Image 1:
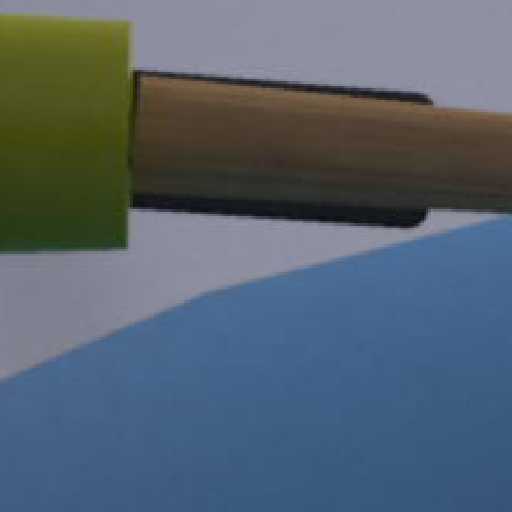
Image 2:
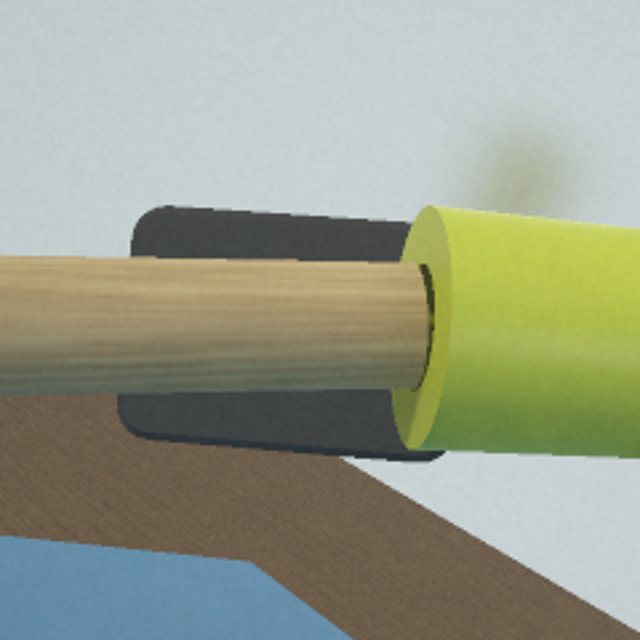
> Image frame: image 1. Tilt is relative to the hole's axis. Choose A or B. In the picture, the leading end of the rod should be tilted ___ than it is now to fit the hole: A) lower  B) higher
A

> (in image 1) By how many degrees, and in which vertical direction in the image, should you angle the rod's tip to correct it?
4° down

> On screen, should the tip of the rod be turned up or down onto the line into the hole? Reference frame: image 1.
down
